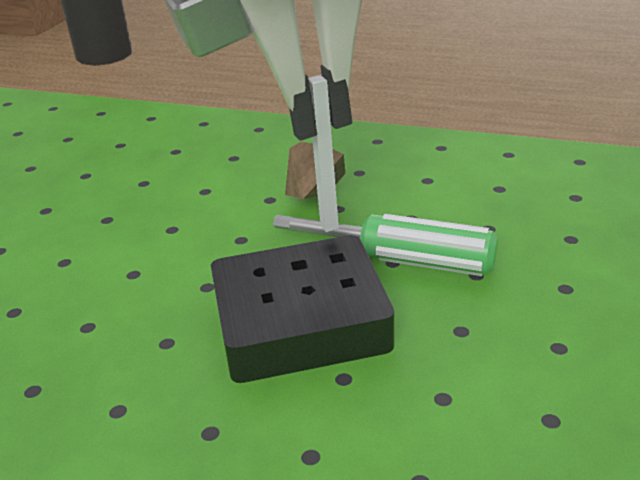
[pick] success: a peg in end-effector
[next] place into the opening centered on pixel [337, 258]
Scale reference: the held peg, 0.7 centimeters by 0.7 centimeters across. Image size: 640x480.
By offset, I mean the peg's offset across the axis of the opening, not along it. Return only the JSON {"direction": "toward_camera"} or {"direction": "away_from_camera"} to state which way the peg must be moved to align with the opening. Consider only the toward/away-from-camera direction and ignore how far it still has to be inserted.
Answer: {"direction": "toward_camera"}
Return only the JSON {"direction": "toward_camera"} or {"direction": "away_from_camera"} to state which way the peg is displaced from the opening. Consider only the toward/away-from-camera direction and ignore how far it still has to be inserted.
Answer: {"direction": "away_from_camera"}
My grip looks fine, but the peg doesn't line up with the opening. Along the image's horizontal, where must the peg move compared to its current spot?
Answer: To the right of it.
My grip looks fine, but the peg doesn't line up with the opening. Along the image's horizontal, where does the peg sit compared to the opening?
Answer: To the left of it.
